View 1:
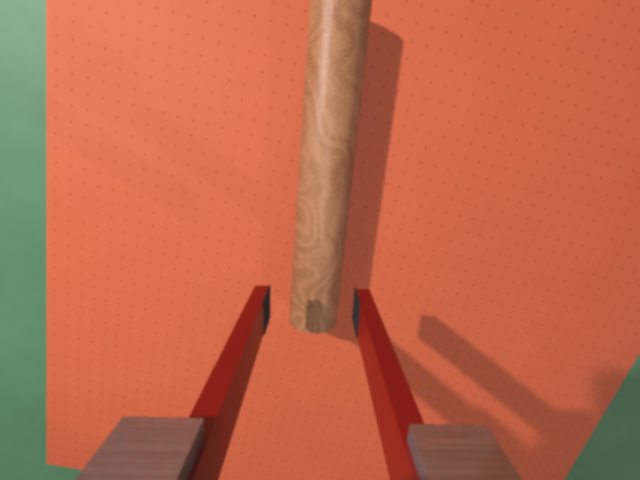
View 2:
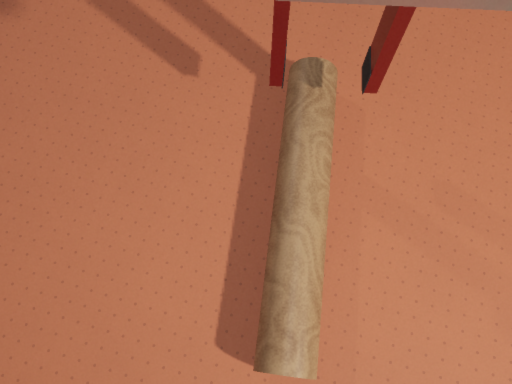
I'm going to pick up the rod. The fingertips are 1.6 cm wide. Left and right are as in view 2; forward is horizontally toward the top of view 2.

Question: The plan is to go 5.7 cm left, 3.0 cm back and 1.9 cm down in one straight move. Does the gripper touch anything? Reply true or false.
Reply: false
